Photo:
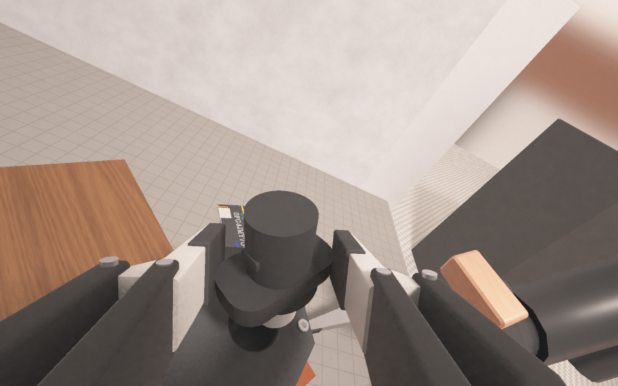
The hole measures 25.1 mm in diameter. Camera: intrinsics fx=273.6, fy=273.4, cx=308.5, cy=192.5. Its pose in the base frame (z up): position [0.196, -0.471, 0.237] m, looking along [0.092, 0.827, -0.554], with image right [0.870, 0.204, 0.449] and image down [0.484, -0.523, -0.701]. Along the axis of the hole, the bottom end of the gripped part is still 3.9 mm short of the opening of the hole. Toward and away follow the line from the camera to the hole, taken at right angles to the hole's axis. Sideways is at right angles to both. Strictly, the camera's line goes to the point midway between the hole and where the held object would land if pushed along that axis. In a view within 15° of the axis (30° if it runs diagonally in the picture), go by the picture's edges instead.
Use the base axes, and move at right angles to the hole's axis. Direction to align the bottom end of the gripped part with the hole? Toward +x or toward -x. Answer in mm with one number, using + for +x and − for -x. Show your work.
Move to the right ≈ -3.9 mm, along [0.96, -0.29, 0.00]
Move away from the viewer ≈ -11.3 mm, along [0.29, 0.96, 0.00]
x: -3.9 × 0.96 + -11.3 × 0.29 = -7.0 mm
Answer: -7.0
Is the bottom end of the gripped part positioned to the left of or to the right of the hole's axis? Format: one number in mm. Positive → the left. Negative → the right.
-3.9
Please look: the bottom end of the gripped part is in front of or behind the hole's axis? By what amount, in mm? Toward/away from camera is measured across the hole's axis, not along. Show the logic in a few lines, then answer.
Leading end at (275, 309), hole at (254, 323)
Gap along the axis ≈ 3.9 mm
Pushed straight in, it lands at (272, 312)
Its miss has a component of 20.3 px away from the viewer
Scale that way ≈ 1.79 px/mm
Offset = 20.3 / 1.79 = 11.3 mm
Answer: behind, 11.3 mm
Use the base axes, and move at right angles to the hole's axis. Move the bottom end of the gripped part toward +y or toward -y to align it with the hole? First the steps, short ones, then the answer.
Move to the right ≈ -3.9 mm, along [0.96, -0.29, 0.00]
Move away from the viewer ≈ -11.3 mm, along [0.29, 0.96, 0.00]
y: -3.9 × -0.29 + -11.3 × 0.96 = -9.7 mm
Answer: -y
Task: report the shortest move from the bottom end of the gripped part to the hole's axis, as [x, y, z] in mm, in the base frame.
[-7.0, -9.7, 0.0]
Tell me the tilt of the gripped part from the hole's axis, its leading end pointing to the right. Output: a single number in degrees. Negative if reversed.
20
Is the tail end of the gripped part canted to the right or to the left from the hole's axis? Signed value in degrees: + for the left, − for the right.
20
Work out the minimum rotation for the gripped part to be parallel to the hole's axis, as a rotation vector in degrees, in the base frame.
[0, 21, 0]
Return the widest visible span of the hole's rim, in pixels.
51 px
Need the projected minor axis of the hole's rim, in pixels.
47 px
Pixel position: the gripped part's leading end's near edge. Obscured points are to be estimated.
(263, 325)
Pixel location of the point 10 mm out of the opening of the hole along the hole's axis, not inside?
(261, 314)
